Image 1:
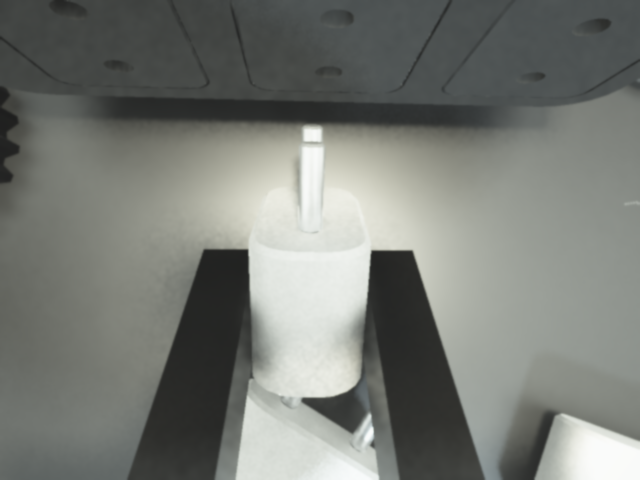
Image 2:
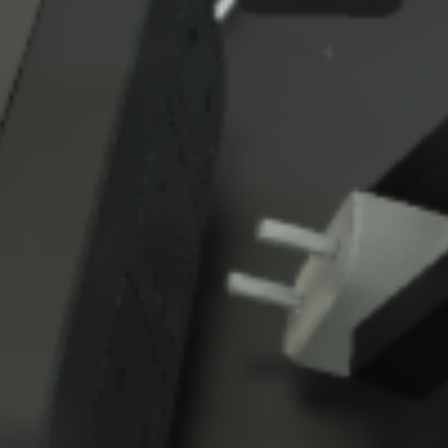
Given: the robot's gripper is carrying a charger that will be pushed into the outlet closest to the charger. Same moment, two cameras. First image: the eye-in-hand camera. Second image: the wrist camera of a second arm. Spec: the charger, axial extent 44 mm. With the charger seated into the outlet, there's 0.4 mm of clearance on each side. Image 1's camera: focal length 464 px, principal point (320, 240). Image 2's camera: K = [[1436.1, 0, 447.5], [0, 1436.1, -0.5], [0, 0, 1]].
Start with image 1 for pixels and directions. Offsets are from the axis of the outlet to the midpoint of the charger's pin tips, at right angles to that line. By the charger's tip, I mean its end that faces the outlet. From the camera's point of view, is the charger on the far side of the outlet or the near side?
The far side
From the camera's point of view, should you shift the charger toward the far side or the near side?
The near side
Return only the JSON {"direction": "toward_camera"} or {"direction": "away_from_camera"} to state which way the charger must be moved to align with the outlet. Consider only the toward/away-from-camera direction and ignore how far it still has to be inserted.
{"direction": "toward_camera"}
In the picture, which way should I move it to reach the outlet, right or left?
right
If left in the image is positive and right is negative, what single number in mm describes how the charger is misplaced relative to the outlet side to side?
+3.5 mm
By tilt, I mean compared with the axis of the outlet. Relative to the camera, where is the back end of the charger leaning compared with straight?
Away from the camera
